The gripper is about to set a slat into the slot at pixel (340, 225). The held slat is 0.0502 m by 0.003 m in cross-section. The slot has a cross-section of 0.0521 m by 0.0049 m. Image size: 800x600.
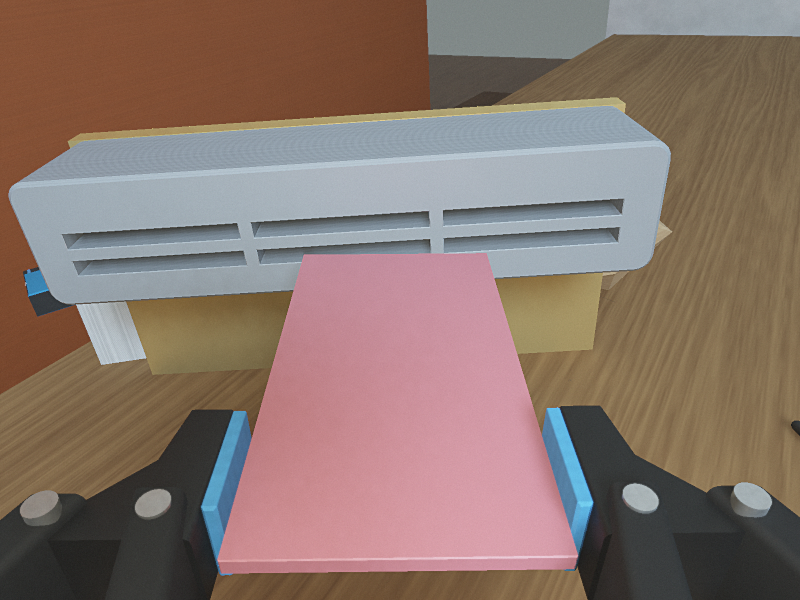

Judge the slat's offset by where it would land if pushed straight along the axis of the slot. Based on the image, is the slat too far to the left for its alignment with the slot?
No

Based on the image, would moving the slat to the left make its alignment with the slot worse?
No

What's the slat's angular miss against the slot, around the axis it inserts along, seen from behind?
3 degrees clockwise

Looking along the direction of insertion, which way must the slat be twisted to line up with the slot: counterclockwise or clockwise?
counterclockwise

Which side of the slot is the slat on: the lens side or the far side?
the far side
